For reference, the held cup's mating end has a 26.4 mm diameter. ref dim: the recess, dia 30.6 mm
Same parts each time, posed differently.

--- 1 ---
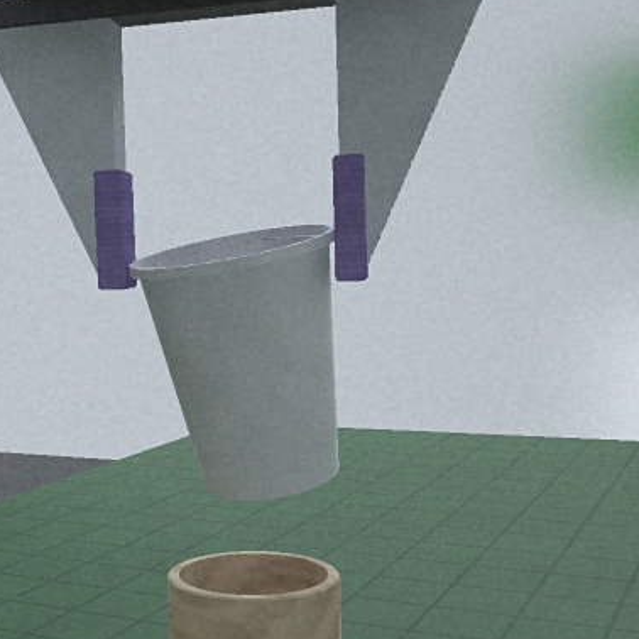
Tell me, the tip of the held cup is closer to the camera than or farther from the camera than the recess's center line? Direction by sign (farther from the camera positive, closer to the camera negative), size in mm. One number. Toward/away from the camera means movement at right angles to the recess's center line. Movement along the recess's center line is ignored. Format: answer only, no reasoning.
-5

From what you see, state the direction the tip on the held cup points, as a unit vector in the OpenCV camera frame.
[0.20, 0.96, 0.19]

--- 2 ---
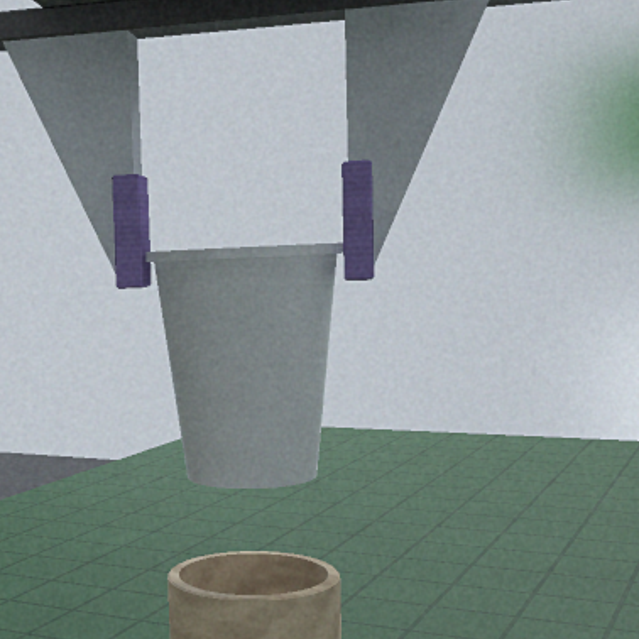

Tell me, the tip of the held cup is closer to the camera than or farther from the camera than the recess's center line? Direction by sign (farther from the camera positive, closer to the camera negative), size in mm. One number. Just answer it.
2

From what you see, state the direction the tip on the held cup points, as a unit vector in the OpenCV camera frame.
[0.05, 1.00, 0.09]

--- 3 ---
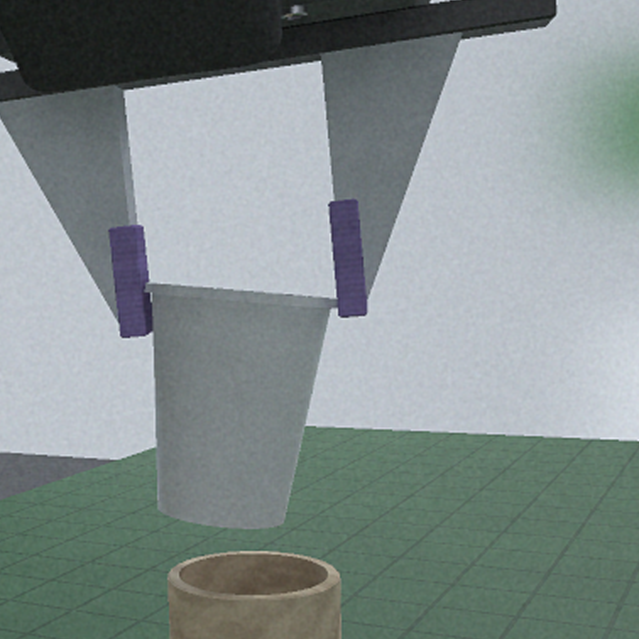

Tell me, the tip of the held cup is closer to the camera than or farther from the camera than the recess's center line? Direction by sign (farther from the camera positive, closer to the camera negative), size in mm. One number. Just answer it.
4

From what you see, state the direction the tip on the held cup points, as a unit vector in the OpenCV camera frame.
[-0.08, 0.99, 0.08]

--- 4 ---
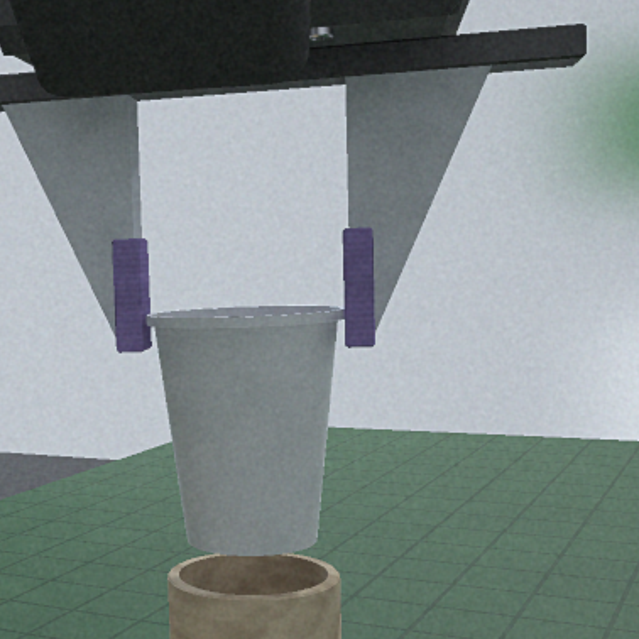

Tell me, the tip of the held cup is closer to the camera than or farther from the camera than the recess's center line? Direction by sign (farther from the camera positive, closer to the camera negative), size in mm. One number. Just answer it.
0

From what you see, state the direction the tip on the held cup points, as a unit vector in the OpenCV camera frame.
[0.04, 1.00, 0.09]

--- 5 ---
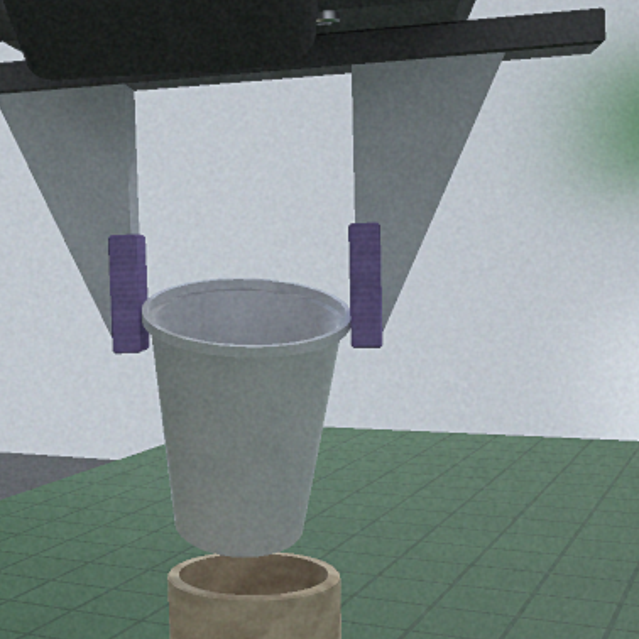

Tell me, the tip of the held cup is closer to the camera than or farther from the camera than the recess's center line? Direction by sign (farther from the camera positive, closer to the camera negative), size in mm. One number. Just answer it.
2

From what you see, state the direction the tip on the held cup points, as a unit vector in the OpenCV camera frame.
[0.02, 0.93, 0.37]

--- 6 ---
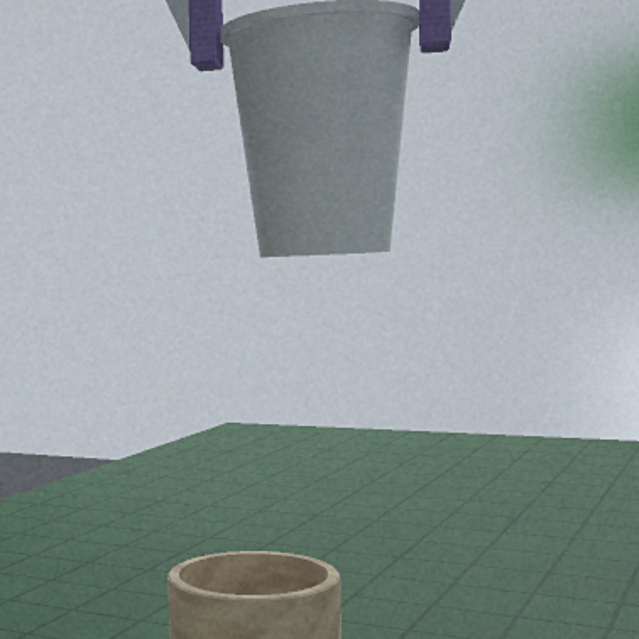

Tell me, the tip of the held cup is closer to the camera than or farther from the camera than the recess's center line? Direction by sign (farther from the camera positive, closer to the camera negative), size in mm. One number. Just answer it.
9

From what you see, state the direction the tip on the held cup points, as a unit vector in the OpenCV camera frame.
[0.04, 1.00, 0.08]

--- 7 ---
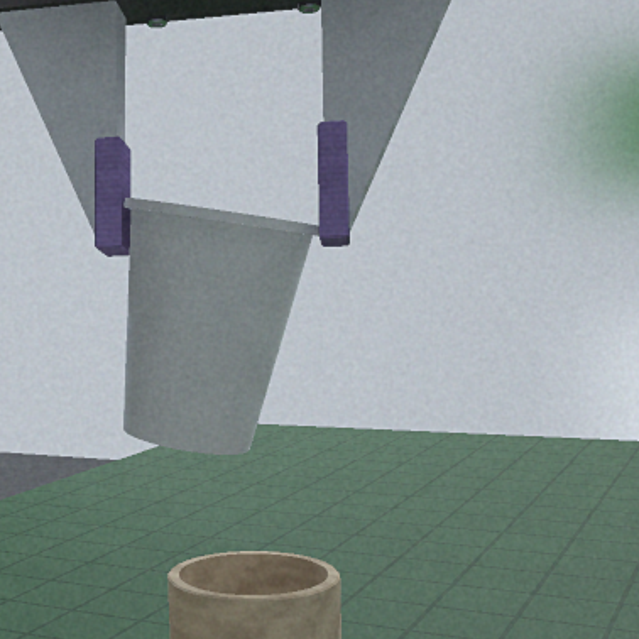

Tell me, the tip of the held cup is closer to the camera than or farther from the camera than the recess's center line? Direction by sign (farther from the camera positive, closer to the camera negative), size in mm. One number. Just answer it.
2

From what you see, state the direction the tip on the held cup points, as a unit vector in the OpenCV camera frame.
[-0.15, 0.98, 0.13]

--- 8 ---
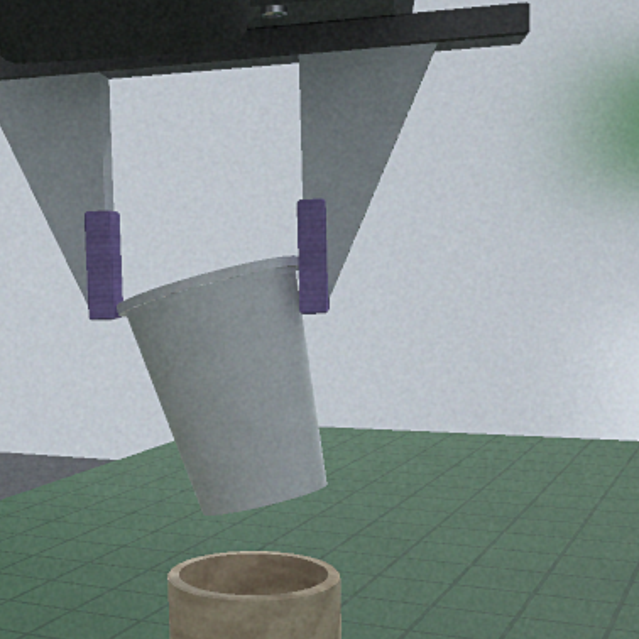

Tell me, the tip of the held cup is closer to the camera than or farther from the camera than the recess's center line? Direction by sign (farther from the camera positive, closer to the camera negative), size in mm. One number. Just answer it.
5

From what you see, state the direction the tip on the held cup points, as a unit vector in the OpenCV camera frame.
[0.25, 0.97, -0.06]
